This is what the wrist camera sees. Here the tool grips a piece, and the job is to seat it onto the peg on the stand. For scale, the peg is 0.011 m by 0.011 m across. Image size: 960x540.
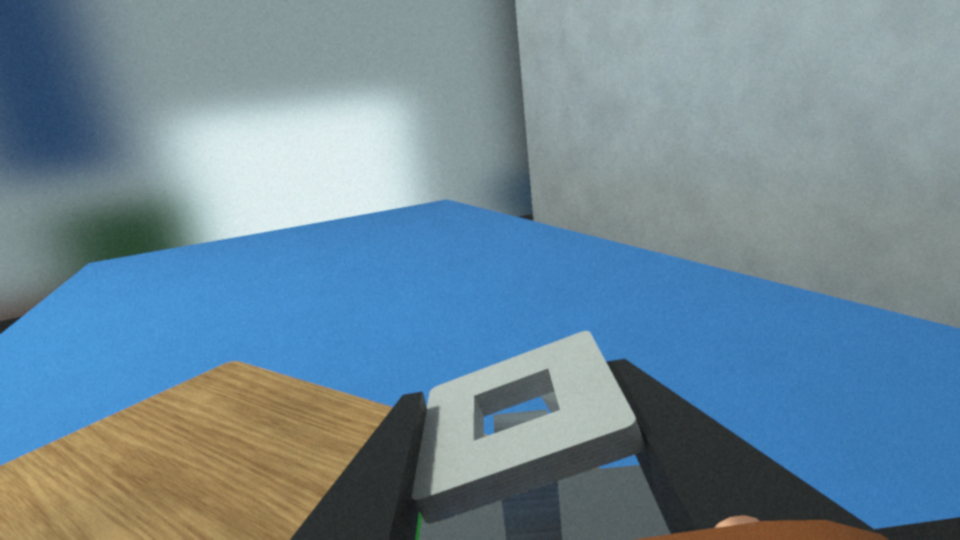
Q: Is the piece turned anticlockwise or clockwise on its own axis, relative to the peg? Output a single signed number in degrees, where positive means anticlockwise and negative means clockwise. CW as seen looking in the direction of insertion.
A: 0

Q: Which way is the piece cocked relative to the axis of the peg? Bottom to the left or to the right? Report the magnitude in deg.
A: Right, 16°

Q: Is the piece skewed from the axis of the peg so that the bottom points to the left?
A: No

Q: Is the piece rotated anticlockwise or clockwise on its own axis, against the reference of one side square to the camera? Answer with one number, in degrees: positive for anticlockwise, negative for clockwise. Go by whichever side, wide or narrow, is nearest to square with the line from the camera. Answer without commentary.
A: -8

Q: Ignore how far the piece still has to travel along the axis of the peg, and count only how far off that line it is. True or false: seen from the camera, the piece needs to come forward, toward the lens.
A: False

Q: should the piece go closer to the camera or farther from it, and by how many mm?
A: farther from the camera, 10 mm

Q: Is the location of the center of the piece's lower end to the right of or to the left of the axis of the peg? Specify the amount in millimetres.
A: 0 mm

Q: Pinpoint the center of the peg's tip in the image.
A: (522, 426)

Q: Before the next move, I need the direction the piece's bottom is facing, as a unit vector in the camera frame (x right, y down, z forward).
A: [0.38, 0.88, 0.27]

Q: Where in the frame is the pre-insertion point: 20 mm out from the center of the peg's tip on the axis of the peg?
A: (512, 332)

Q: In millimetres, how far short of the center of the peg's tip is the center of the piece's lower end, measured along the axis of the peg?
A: 7 mm

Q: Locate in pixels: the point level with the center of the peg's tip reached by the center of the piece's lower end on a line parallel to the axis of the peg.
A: (526, 457)
